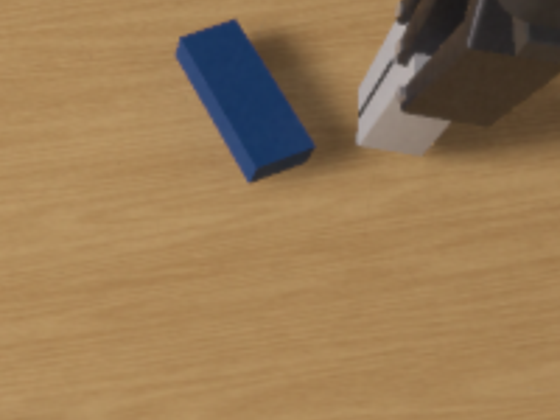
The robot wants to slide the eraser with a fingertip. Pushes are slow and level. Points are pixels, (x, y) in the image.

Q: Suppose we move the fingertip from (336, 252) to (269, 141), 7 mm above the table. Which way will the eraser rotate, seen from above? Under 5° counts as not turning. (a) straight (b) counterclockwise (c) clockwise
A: a
